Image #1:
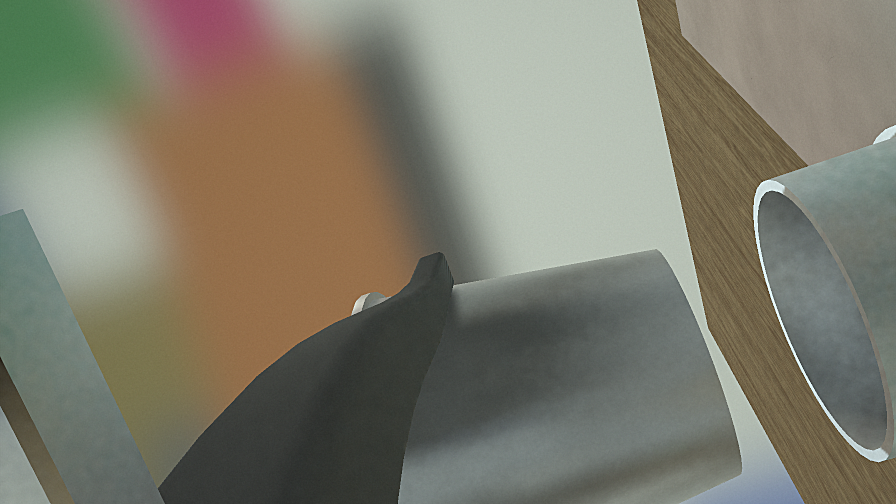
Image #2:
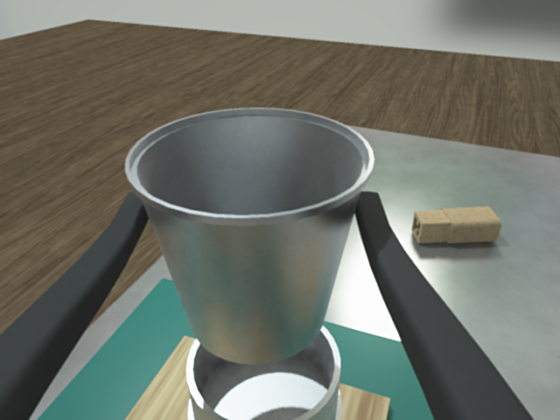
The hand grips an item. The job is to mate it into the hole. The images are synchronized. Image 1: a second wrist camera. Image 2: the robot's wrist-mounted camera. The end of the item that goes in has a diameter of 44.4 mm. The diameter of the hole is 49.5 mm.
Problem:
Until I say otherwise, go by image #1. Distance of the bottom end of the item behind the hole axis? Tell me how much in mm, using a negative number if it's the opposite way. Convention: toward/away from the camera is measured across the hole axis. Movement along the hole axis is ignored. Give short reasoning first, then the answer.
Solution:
Image #1: leading end at (694, 358), hole at (814, 317)
Image #2: leading end at (257, 308), hole at (264, 359)
Let g be the gap along the axis, d the offset away from image #1's camera, and s the offset downward in image #1
s ≈ 0.7 mm
In image #1 it looks 22.5 mm out along the axis: 0.97 g + 0.25 d = 22.5
In image #2 it looks 15.8 mm out along the axis: 0.63 g + 0.73 d - 0.27 s = 15.8
Solving: g = 22.6 mm, d = 2.4 mm
Answer: 2.4
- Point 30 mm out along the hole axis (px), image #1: (655, 366)
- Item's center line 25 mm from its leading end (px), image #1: (568, 398)
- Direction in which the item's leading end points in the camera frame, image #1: [0.94, -0.32, -0.13]
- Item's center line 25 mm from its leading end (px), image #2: (255, 247)
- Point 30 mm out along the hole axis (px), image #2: (261, 295)
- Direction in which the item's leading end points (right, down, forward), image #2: [0.00, 0.85, 0.52]
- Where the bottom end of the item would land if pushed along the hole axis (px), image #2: (259, 354)
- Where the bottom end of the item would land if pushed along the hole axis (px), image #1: (812, 322)
